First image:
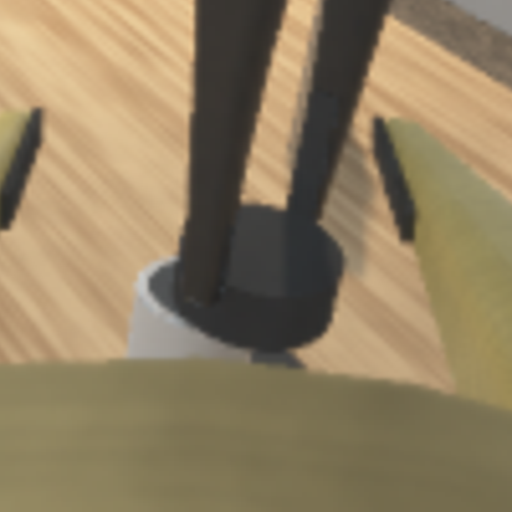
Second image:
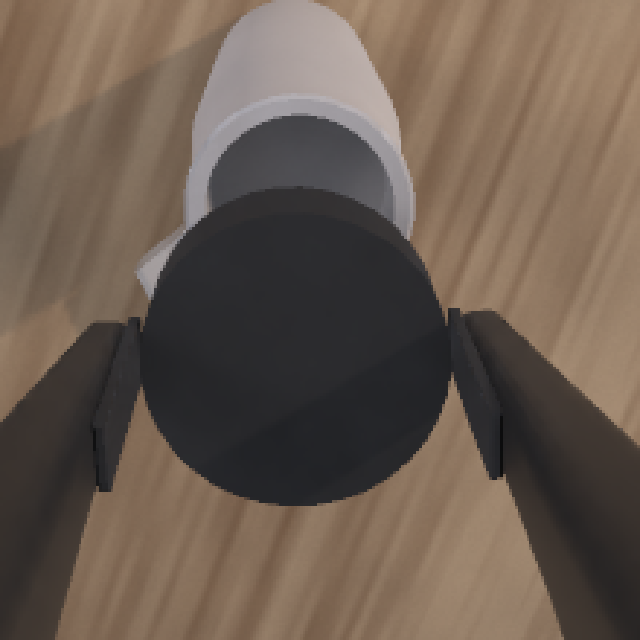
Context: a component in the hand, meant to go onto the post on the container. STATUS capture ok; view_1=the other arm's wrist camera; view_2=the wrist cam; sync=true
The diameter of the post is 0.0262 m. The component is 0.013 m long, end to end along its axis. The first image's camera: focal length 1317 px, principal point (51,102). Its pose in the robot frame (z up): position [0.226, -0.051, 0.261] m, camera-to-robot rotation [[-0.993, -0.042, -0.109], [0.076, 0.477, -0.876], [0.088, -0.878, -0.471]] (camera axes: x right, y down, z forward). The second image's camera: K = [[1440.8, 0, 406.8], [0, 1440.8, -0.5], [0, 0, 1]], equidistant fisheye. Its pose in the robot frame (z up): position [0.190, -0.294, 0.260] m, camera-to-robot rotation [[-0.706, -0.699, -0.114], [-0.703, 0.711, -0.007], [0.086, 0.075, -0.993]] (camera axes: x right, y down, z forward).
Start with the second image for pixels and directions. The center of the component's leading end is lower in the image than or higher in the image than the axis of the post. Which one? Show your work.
Leading end at (294,326), post at (299,209)
Gap along the axis ≈ 4.4 mm
Pushed straight on, it lands at (293,315)
Its miss has a component of 106.4 px toward the bottom of the picture
Scale that way ≈ 8.48 px/mm
Offset = 106.4 / 8.48 = 12.5 mm
So: Lower
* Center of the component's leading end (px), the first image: (251,301)
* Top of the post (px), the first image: (199,290)
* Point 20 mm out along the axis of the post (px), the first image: (213,209)
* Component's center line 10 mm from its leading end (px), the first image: (259,260)
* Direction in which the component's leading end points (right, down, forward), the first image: [-0.09, 0.88, 0.47]
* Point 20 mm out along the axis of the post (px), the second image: (302,252)
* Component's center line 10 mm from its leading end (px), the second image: (295,354)
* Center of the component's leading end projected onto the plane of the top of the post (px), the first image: (247,319)
